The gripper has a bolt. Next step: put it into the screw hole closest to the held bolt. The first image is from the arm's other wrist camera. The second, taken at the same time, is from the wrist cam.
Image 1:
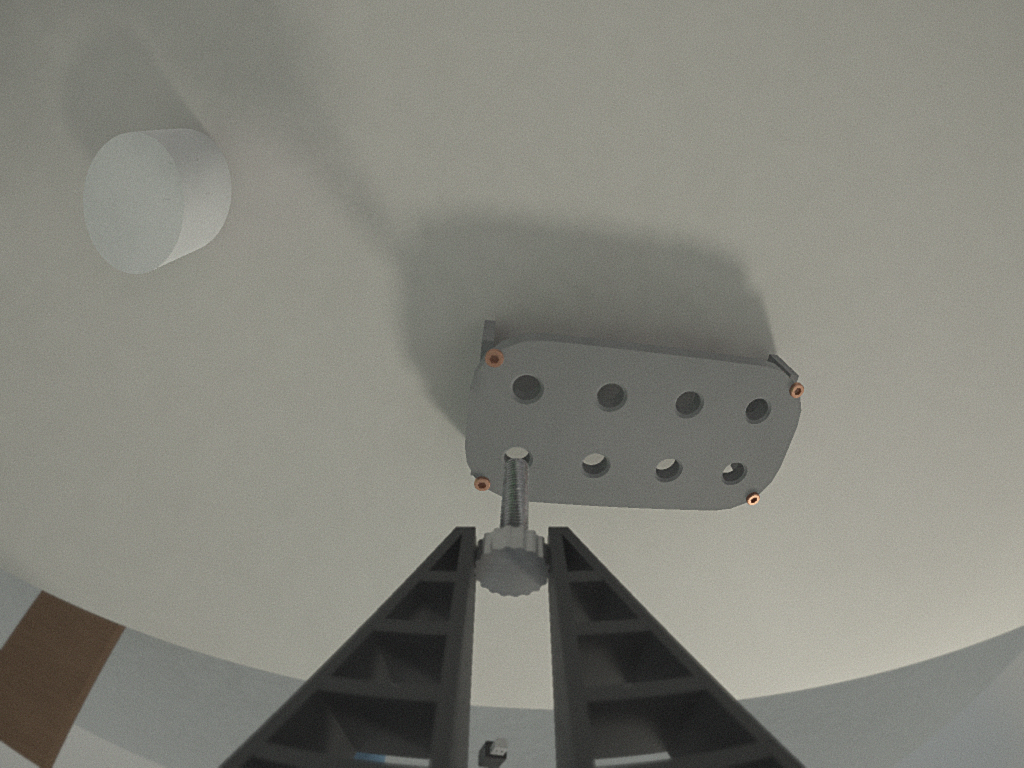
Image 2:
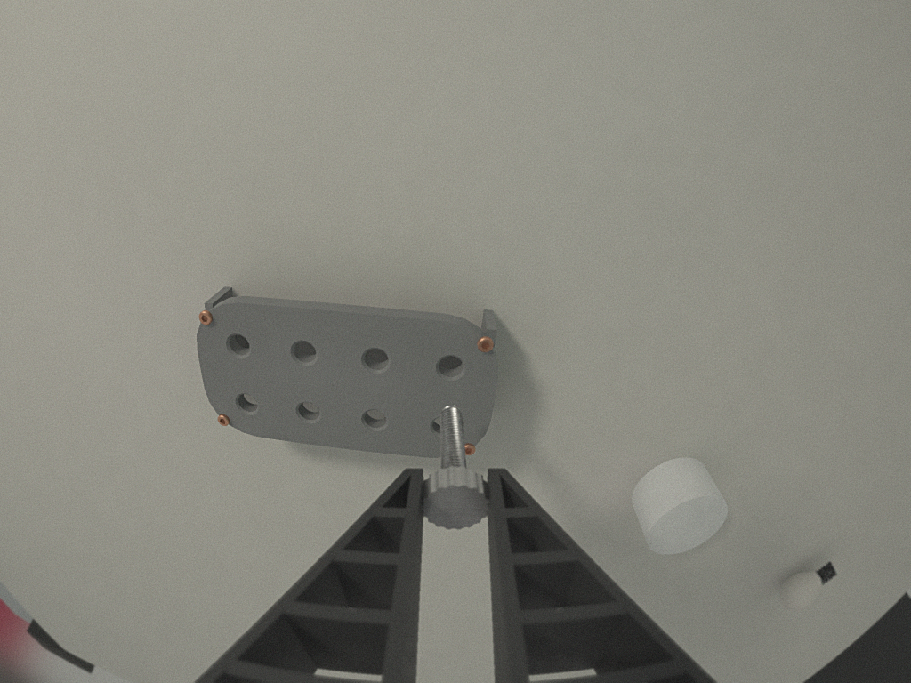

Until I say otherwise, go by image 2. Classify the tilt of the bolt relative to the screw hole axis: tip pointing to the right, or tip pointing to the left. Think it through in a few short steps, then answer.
Tip at (451, 413)
30 mm back along its center line: (455, 495)
If it were straight, that would be at (450, 495)
The difference has a component of 4.9 px to the right
At about 4.65 px/mm, that's 4.9 / 4.65 = 1.1 mm
Its back end leans asin(1.1 / 30) = 2° that way, so its tip points to the left
Answer: Left

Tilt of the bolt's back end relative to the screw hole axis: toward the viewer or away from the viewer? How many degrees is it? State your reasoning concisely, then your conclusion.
Tip at (451, 413)
30 mm back along its center line: (455, 495)
If it were straight, that would be at (450, 495)
The difference has a component of 0.1 px away from the viewer
At about 3.15 px/mm, that's 0.1 / 3.15 = 0.0 mm
Its back end leans asin(0.0 / 30) = 0° that way
Answer: 0°

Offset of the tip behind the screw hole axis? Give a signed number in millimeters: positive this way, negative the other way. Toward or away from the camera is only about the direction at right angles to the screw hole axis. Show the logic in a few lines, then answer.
Image 2: tip at (451, 413), screw hole at (450, 367)
Image 1: tip at (516, 467), screw hole at (517, 459)
Let g be the gap along the axis, d the offset away from image 2's camera, and s the offset to the right in image 2
s ≈ 0.3 mm
In image 2 it looks 12.3 mm out along the axis: 0.5 g + 0.86 d = 12.3
In image 1 it looks 1.8 mm out along the axis: 0.58 g - 0.81 d - 0.03 s = 1.8
Solving: g = 12.7 mm, d = 6.9 mm
Answer: 6.9
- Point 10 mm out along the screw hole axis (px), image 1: (517, 482)
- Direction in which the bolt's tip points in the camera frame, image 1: [0.04, -0.45, 0.89]
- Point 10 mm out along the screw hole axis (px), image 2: (450, 386)
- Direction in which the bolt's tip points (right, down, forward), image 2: [-0.04, -0.45, 0.89]
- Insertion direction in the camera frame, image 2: [0.00, -0.45, 0.89]
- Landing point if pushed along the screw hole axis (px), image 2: (451, 388)
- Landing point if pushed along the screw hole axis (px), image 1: (516, 438)
